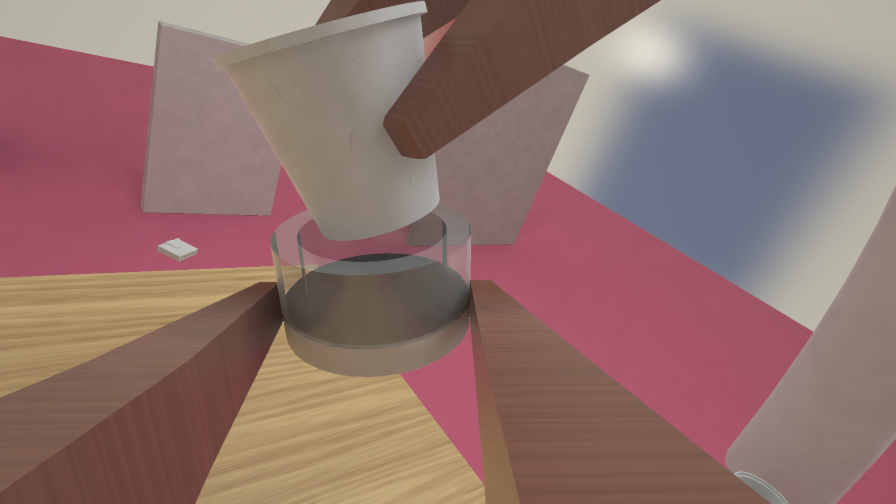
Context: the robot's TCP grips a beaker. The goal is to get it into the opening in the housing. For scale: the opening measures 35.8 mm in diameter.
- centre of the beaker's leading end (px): (381, 213)
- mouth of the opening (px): (373, 229)
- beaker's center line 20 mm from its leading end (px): (354, 131)
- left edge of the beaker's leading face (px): (322, 230)
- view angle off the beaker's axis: 73°
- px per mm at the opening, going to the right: 4.2
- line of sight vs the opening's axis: 68°
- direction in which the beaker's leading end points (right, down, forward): [0.24, 0.88, 0.40]
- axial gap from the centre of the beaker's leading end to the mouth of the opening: 4.2 mm
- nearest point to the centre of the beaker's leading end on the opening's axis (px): (371, 213)
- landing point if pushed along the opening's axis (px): (382, 229)
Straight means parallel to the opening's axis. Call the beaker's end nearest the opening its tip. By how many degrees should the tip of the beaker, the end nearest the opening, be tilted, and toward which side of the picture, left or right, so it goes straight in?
14° to the left
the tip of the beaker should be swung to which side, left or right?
left
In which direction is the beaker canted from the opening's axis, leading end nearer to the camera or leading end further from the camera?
nearer
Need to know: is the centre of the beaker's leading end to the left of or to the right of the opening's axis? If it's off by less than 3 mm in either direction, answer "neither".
neither
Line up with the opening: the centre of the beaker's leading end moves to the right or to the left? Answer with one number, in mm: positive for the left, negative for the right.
2.1
